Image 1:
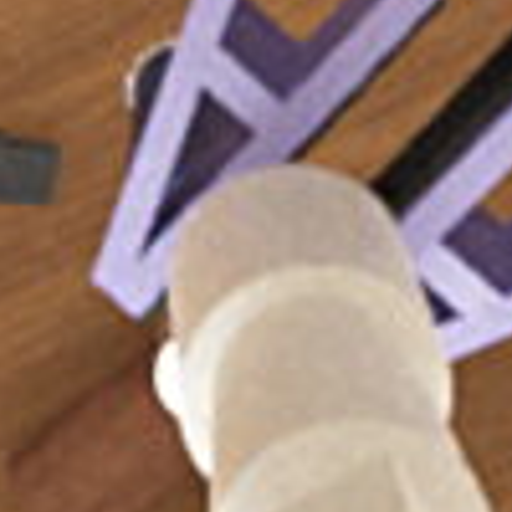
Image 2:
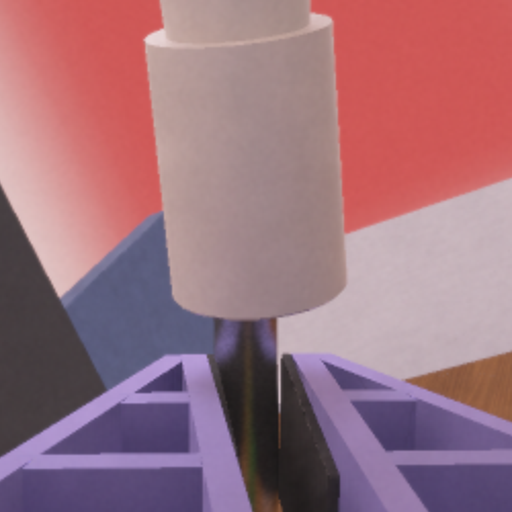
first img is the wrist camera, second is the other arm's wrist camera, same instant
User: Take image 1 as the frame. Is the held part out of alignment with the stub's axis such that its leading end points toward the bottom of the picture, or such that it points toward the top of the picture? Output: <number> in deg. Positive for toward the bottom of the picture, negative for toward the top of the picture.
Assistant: -4
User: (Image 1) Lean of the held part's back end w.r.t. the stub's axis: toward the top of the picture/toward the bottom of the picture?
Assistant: down
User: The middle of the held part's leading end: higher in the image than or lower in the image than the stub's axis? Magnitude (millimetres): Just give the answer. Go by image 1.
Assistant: 6.8 mm higher
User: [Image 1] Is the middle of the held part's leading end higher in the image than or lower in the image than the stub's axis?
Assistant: higher
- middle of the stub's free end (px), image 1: (207, 375)
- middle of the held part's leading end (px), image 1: (288, 281)
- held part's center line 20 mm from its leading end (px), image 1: (311, 378)
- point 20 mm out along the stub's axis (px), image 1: (215, 455)
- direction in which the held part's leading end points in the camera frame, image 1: [-0.01, -0.35, 0.94]
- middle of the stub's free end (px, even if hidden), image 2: (244, 275)
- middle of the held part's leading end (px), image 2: (259, 288)
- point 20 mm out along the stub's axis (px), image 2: (241, 71)
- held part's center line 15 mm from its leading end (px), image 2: (245, 125)
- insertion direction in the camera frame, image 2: [0.05, 0.92, 0.39]
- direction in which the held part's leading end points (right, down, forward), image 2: [0.12, 0.93, 0.34]
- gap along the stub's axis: 2.2 mm
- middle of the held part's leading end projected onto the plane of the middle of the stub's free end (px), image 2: (259, 310)
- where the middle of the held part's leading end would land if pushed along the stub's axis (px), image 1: (286, 274)
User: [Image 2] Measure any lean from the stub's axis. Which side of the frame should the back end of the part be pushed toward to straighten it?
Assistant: Right
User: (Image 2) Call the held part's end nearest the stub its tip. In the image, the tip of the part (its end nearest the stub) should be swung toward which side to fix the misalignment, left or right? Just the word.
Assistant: left
